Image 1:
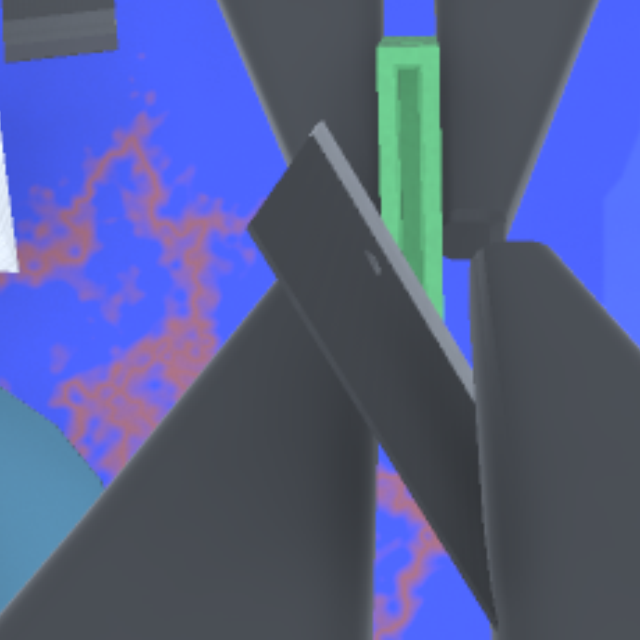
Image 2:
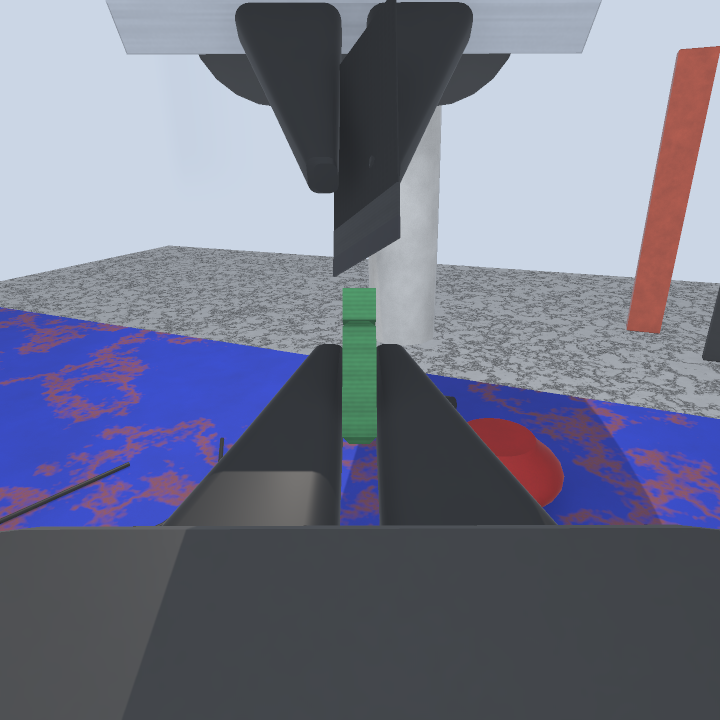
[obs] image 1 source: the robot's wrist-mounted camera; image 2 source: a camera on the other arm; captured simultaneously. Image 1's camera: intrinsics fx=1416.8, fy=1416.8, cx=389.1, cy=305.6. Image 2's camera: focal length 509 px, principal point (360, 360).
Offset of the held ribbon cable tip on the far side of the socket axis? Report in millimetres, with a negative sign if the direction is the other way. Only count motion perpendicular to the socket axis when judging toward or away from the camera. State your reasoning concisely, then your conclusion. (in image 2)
Tip at (363, 259), socket at (359, 310)
Gap along the axis ≈ 10.2 mm
Pushed straight in, it lands at (363, 312)
Its miss has a component of 1.5 px further from the camera
Scale that way ≈ 1.28 px/mm
Offset = 1.5 / 1.28 = 1.2 mm
Answer: 1.2
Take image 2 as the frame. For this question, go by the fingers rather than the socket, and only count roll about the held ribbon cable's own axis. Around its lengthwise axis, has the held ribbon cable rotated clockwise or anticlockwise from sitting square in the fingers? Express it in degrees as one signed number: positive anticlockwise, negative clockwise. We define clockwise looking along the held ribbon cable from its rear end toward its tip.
29
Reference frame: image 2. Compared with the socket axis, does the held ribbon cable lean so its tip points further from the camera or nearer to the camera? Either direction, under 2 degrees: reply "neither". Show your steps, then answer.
Tip at (363, 259)
30 mm back along its center line: (362, 113)
If it were straight, that would be at (362, 113)
The difference has a component of 0.0 px nearer to the camera
At about 3.14 px/mm, that's 0.0 / 3.14 = 0.0 mm
Its rear end leans asin(0.0 / 30) = 0° that way
Answer: neither
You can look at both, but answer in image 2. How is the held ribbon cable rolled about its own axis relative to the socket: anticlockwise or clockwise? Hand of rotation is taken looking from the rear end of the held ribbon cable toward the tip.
Anticlockwise
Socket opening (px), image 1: (411, 221)
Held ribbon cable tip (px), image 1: (401, 257)
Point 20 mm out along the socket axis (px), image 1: (410, 267)
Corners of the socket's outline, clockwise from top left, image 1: (397, 68), (418, 67), (424, 367), (404, 367)
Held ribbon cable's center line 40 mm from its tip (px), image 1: (392, 406)
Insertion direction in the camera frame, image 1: [0.02, -0.23, 0.97]
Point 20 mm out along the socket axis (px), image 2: (358, 207)
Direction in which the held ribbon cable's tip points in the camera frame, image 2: [0.00, 0.99, -0.14]
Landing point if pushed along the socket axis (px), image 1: (402, 234)
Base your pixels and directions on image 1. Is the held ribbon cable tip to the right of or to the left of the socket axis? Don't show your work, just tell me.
Left
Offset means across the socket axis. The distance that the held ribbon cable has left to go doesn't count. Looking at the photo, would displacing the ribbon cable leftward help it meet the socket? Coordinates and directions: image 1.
No
